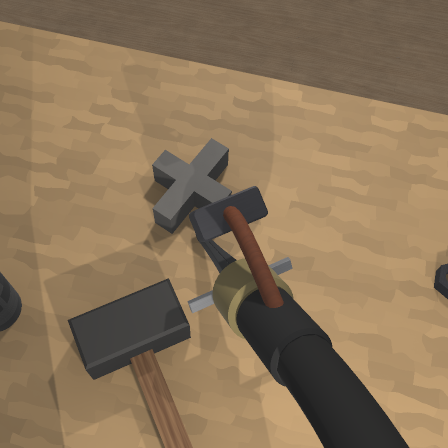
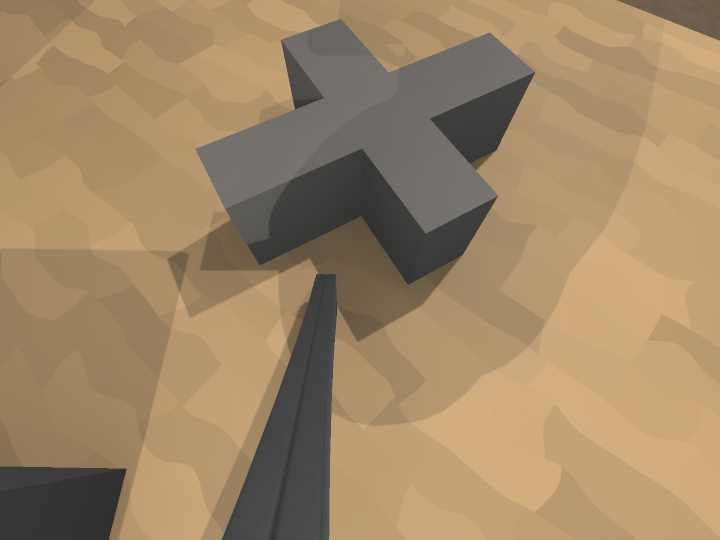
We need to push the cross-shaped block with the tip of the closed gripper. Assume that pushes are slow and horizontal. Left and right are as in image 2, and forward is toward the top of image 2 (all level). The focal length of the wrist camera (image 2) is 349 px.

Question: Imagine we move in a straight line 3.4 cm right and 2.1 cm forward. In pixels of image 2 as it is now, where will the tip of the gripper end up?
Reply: (431, 232)

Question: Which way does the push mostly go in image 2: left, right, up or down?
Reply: right

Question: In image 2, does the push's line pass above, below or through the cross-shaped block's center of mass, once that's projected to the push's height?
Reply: Below it

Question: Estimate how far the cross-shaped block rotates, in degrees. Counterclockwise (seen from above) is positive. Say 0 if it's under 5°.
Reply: 19
